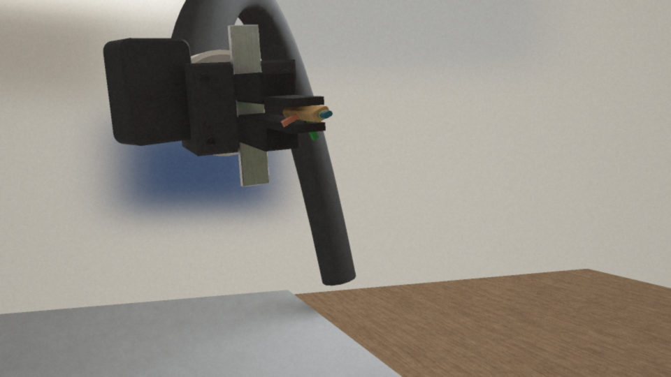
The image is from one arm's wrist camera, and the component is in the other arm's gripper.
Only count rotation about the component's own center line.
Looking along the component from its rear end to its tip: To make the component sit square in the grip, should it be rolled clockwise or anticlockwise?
Anticlockwise
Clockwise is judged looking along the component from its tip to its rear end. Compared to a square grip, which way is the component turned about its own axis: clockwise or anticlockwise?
Anticlockwise
